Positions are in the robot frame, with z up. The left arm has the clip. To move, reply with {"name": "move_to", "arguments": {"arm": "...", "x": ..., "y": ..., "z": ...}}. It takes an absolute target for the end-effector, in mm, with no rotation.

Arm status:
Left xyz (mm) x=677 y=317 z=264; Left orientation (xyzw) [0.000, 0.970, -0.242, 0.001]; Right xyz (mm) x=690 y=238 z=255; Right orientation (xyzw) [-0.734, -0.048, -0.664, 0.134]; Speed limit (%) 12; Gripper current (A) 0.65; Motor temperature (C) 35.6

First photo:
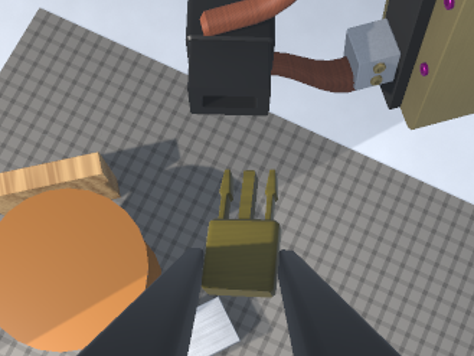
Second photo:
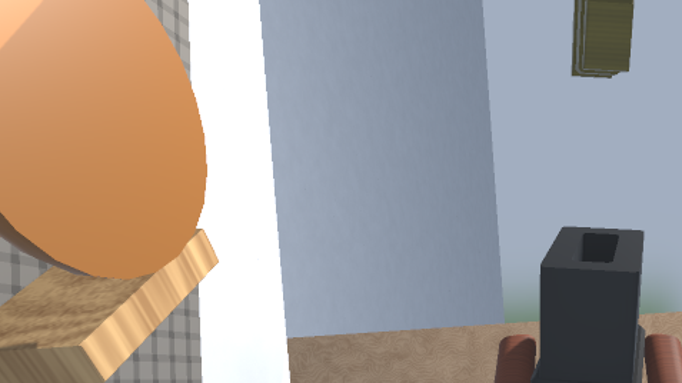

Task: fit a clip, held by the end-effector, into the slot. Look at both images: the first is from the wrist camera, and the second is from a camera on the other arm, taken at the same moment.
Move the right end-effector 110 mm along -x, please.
{"name": "move_to", "arguments": {"arm": "right", "x": 580, "y": 238, "z": 255}}
